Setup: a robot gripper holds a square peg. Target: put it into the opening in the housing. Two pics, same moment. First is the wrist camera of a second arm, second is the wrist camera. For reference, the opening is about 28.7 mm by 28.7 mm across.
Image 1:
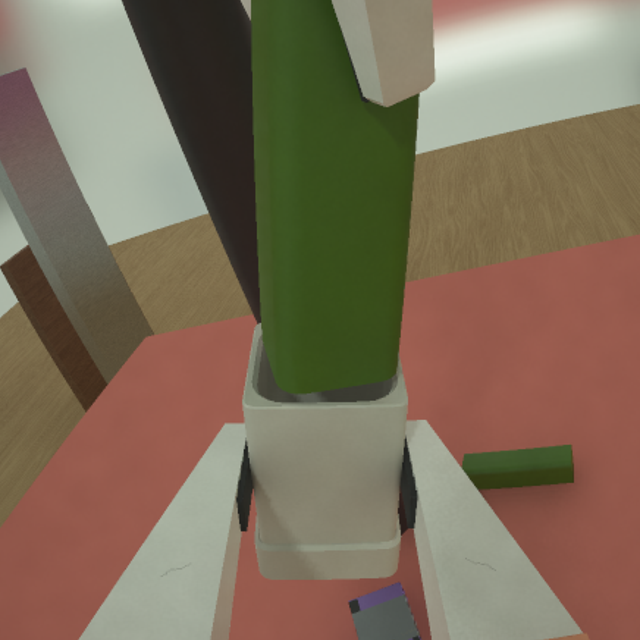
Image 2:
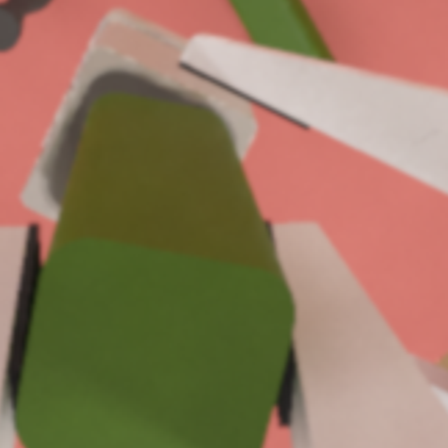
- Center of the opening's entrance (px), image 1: (324, 359)
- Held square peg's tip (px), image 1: (327, 351)
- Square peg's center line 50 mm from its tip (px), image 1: (331, 117)
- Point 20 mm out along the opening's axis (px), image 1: (323, 277)
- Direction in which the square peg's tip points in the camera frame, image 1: [-0.02, 0.86, 0.51]
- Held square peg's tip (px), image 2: (150, 170)
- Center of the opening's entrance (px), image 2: (137, 163)
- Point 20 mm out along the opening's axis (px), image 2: (132, 190)
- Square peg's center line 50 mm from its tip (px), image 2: (151, 251)
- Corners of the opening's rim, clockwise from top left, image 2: (100, 58), (243, 127), (174, 263), (33, 197)
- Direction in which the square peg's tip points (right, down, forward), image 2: [-0.02, -0.09, 1.00]
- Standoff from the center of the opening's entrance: 3 mm
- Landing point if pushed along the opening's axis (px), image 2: (150, 165)
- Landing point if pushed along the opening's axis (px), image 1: (327, 364)

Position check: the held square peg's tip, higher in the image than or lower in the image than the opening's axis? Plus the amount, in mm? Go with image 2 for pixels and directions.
0 mm

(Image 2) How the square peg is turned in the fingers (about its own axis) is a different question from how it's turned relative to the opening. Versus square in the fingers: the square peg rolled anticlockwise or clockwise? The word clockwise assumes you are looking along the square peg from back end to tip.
Clockwise

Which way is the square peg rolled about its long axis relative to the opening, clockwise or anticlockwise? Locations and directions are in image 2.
Anticlockwise

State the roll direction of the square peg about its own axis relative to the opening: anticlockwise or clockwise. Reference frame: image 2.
Anticlockwise

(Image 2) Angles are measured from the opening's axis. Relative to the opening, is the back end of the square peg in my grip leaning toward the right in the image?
Yes

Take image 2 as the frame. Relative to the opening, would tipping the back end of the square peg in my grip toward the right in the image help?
No

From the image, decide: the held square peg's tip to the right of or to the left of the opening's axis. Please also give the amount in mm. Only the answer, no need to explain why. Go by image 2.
Right, 2 mm

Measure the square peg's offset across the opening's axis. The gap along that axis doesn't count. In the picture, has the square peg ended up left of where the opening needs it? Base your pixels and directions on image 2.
No

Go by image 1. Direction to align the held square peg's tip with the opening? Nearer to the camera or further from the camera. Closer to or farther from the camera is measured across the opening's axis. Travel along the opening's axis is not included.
Further
